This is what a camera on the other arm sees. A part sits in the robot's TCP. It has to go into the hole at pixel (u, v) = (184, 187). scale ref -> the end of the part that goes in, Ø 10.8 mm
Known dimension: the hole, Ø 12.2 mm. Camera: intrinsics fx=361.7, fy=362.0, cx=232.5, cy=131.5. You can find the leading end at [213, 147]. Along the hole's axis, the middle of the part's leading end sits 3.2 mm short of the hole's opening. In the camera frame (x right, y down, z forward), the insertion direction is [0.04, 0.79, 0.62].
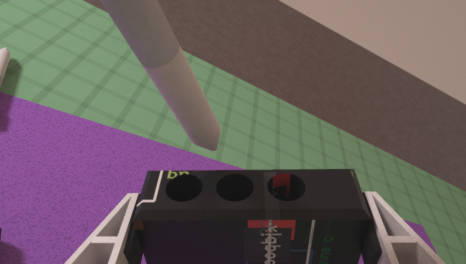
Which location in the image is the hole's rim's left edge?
[165, 190]
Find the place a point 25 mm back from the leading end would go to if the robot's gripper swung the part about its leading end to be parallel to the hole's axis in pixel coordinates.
[208, 86]
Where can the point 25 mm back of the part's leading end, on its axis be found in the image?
[188, 103]
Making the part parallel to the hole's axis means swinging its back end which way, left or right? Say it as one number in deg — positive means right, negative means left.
15
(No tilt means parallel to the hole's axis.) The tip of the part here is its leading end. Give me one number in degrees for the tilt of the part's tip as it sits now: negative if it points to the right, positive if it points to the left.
-15°
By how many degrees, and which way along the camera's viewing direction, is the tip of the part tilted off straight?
14° away from the camera
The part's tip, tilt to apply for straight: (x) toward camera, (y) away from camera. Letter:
x
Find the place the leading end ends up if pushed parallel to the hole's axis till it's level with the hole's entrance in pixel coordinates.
[214, 154]
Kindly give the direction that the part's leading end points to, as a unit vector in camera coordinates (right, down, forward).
[0.26, 0.56, 0.79]
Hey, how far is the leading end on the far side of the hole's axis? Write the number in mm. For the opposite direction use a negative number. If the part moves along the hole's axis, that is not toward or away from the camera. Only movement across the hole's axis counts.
13.9
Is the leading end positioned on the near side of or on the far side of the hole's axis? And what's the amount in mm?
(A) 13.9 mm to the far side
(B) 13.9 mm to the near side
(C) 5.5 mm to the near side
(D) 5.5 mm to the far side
A
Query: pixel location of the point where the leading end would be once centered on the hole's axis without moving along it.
[182, 180]
